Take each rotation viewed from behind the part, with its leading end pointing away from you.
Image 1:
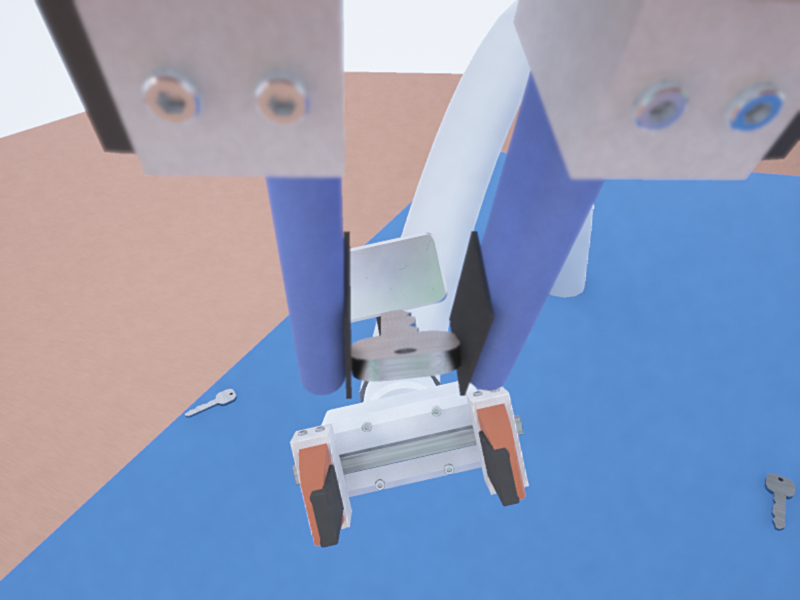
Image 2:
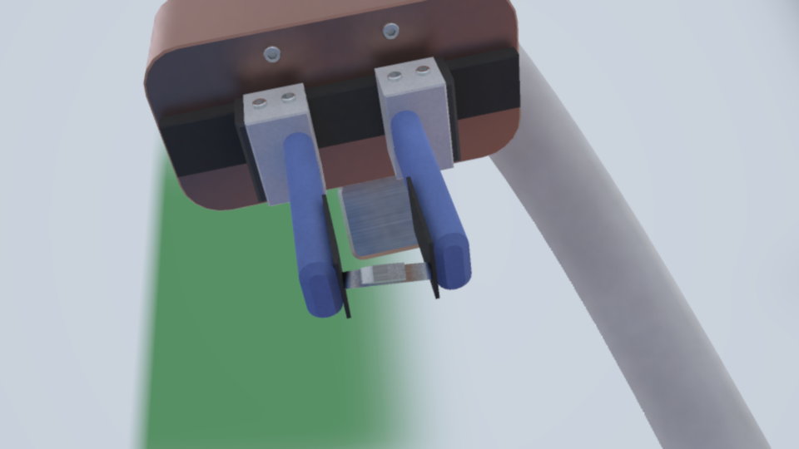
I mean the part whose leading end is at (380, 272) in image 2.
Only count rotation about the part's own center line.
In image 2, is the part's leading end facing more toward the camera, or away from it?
Toward

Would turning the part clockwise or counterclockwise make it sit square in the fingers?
Clockwise
